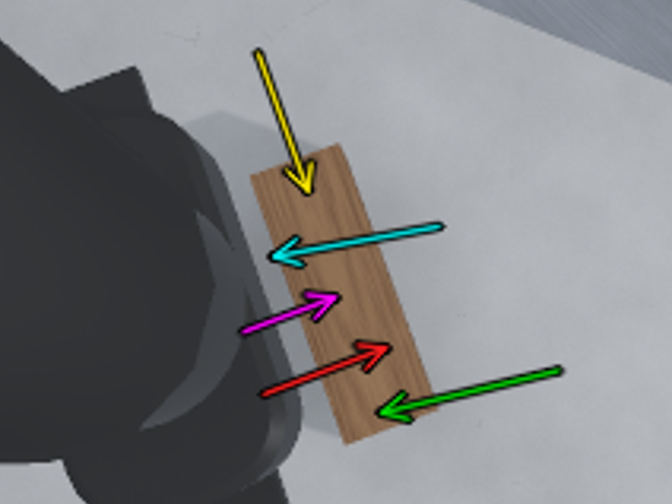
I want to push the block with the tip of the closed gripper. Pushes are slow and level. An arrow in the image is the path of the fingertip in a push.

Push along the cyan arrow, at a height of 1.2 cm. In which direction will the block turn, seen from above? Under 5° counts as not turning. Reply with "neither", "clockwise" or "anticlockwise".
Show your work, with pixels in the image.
The push goes from (439, 226) to (274, 256).
In the image, it goes mostly left.
The center of mass is at (345, 293).
The push's line passes above the center of mass.
Pushing left, above the center of mass, turns it counterclockwise.
Answer: anticlockwise
